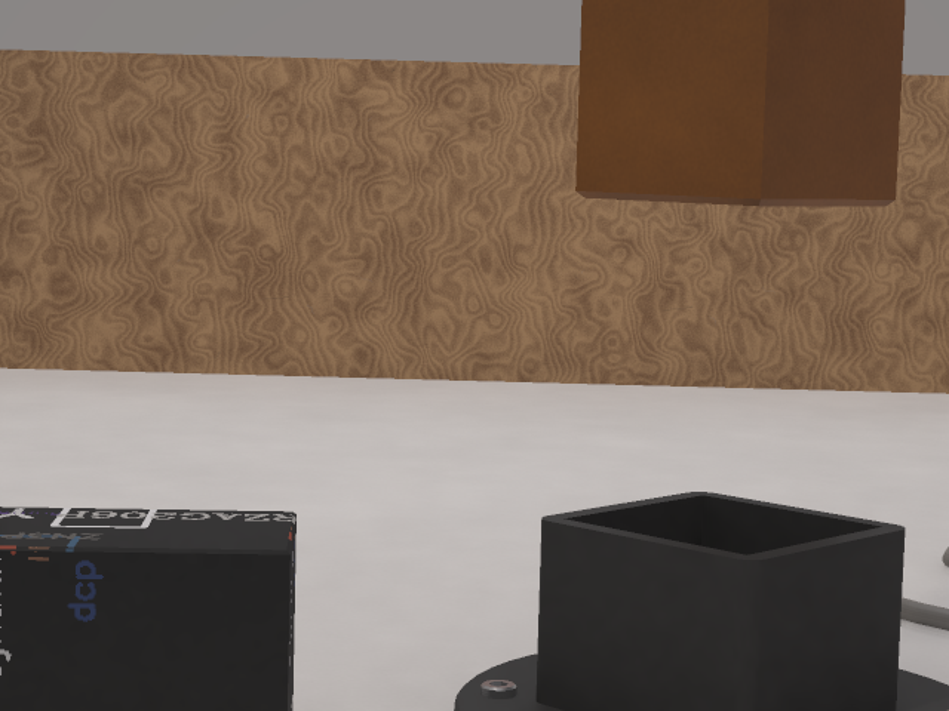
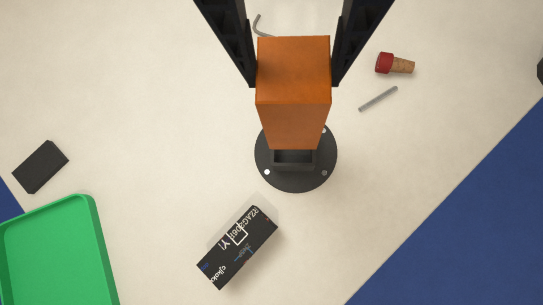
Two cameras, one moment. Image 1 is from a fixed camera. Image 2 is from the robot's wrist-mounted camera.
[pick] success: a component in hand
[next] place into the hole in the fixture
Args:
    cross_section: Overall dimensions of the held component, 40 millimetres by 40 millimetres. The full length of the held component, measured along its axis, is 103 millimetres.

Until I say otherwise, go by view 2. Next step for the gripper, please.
It's lined up and straight, so guide it straight in.
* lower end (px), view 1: (735, 202)
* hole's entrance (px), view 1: (723, 522)
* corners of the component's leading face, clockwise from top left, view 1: (584, 198), (715, 198), (885, 206), (758, 206)
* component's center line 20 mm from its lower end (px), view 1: (740, 88)
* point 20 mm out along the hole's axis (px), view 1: (727, 412)
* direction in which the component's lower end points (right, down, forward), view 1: [-0.03, 0.99, 0.10]
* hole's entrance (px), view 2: (293, 144)
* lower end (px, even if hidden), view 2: (292, 127)
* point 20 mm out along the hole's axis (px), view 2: (293, 139)
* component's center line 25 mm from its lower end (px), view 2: (293, 117)
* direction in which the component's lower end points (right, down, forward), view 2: [0.07, 0.23, 0.97]
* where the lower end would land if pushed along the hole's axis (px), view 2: (292, 144)
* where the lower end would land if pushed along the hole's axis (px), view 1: (722, 522)
